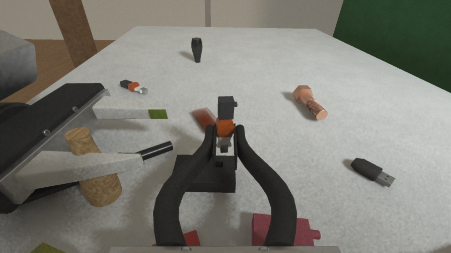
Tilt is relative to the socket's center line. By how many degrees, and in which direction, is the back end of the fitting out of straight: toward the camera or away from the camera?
4°, toward the camera
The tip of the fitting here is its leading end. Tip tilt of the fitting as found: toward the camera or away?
As found, the tip is tilted 4° away from the camera.
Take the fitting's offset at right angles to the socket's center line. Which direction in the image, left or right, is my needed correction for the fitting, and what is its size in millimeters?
Left, 4.5 mm
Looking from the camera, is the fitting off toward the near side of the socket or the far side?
Far side
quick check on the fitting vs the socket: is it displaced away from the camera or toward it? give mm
away from the camera, 6.6 mm
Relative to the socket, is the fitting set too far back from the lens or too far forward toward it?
Too far back from the lens, 6.6 mm.
